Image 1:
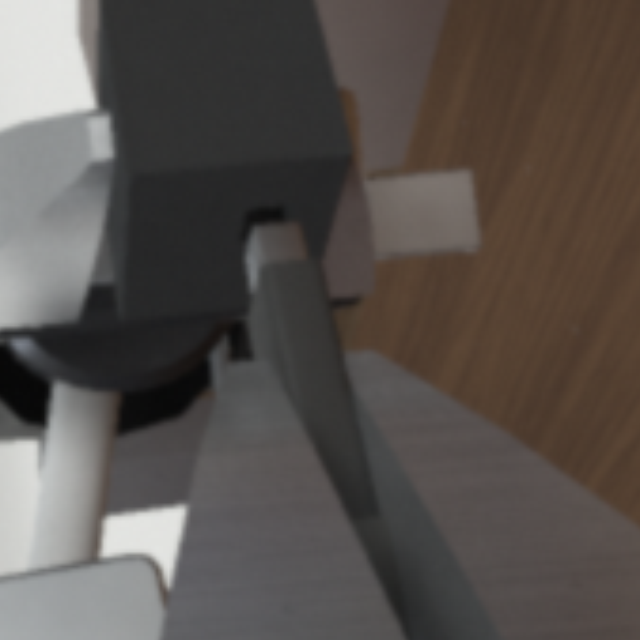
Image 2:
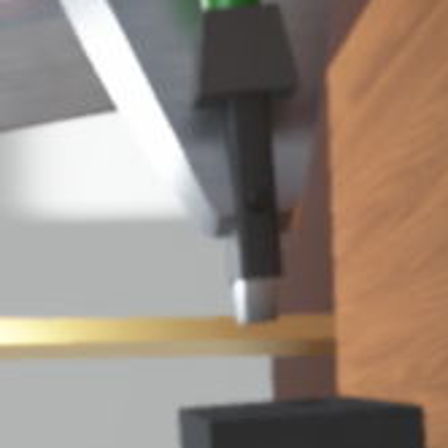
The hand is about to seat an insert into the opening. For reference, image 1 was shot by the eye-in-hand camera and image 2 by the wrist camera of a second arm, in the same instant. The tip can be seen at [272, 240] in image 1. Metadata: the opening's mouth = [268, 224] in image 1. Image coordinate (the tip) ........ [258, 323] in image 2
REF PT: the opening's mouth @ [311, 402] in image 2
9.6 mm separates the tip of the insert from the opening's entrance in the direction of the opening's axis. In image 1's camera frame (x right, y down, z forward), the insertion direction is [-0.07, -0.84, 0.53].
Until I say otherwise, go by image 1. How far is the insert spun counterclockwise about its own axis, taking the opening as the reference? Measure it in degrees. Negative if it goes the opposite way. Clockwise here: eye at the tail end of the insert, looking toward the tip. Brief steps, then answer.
Across its tip, its midline runs from [248, 242] to [296, 238]
Matched to the opening, that would run from [248, 242] to [296, 238]
So it's rolled about 0°
So: 0

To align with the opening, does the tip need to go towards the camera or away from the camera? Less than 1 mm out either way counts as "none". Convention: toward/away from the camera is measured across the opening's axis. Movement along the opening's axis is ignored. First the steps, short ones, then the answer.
Image 1: tip at [272, 240], opening at [268, 224]
Image 2: tip at [258, 323], opening at [311, 402]
Let g be the gap along the axis, d the offset away from image 1's camera, and s the offset to the right in image 1
s ≈ 0.1 mm
In image 1 it looks 1.4 mm out along the axis: 0.86 g + 0.51 d = 1.4
In image 2 it looks 10.3 mm out along the axis: 1.0 g - 0.05 d + 0.02 s = 10.3
Solving: g = 9.6 mm, d = -13.5 mm
So: Away

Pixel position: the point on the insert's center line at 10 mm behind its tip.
[294, 345]

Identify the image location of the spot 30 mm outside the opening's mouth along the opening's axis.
[331, 522]

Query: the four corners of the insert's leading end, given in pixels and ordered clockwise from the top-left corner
[251, 225], [300, 221], [292, 254], [244, 259]

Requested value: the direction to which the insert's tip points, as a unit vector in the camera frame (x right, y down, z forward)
[-0.07, -0.84, 0.53]

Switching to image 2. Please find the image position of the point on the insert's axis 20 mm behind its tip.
[245, 161]

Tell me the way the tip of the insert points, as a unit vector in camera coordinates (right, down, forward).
[0.08, 1.00, 0.02]

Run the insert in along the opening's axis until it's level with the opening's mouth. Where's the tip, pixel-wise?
[264, 400]

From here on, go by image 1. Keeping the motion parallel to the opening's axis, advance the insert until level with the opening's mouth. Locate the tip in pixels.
[252, 148]

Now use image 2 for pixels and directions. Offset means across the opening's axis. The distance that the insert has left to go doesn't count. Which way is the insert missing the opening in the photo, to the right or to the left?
It's missing it to the left.

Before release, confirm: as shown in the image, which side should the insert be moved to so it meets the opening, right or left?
Right
